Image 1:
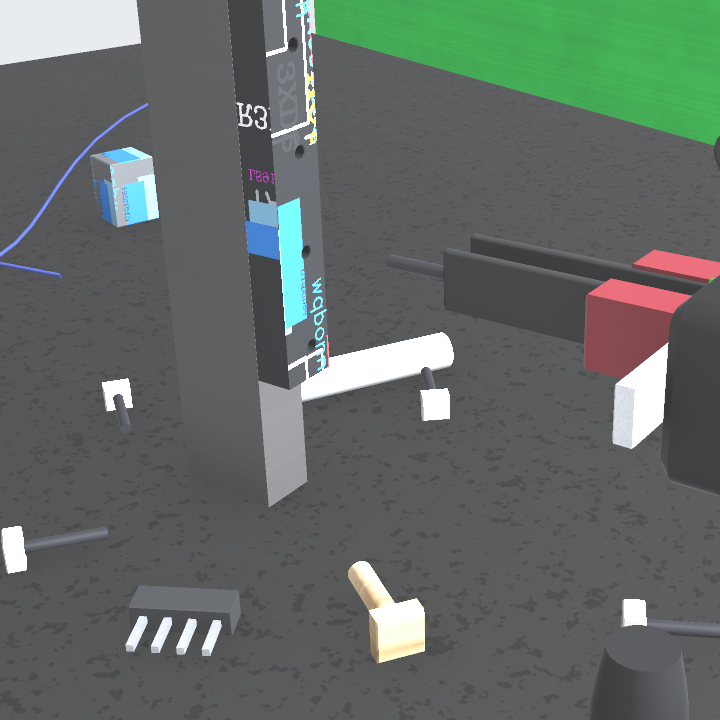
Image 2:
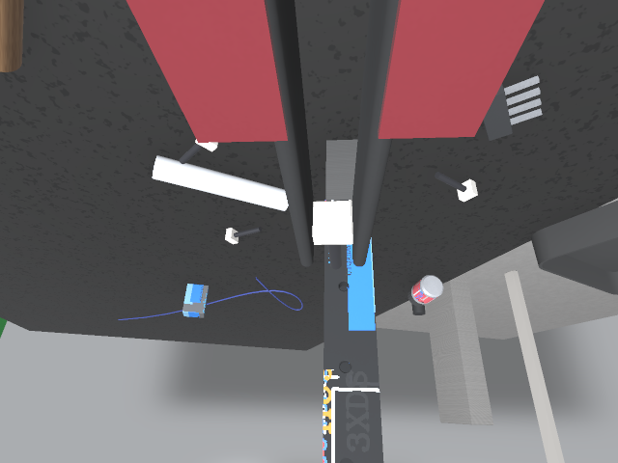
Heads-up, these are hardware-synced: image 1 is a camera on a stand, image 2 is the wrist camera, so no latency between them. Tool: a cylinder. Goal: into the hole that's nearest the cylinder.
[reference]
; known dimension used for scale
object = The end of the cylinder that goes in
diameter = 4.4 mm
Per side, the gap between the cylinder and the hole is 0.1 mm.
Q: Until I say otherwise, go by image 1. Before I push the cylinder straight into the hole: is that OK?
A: No. Shift the cylinder 3.4 mm toward the bottom of the picture and 2.2 mm to the near side. Then slide it straight in.
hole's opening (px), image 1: [306, 252]
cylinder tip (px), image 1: [390, 261]
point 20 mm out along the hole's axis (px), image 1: [353, 263]
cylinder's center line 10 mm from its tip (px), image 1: [415, 266]
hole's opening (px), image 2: [343, 285]
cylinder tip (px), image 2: [335, 263]
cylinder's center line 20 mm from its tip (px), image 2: [334, 240]
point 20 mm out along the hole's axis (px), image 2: [344, 270]
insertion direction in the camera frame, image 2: [0.07, 0.44, 0.90]
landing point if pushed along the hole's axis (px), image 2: [336, 290]
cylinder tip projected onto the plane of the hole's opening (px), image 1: [312, 243]
